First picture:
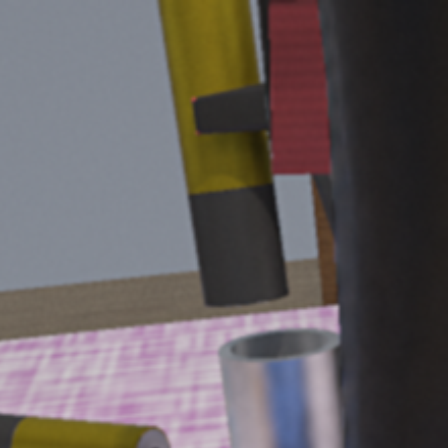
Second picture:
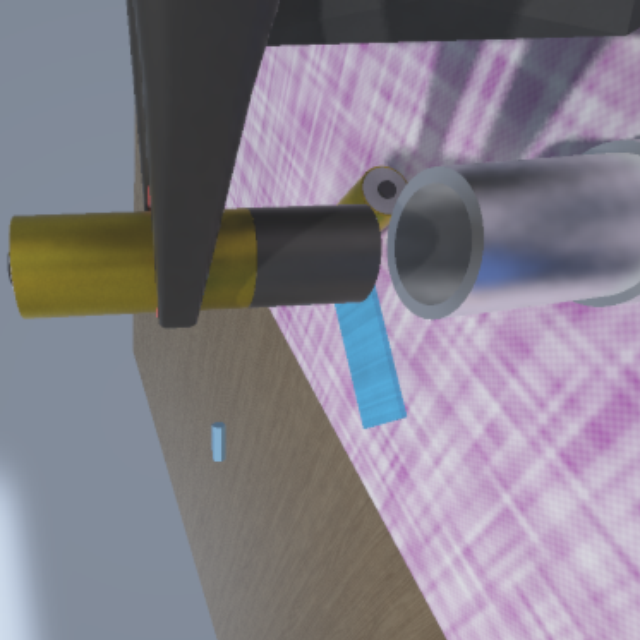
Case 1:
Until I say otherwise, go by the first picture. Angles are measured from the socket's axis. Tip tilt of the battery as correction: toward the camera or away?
As correction, the tip should be tilted 8° away from the camera.
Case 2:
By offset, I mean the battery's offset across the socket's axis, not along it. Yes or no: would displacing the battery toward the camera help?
Yes
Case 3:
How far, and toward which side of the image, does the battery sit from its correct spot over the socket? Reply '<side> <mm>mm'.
left 5.8mm
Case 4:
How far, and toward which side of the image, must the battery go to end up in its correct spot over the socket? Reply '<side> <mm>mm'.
right 5.8mm
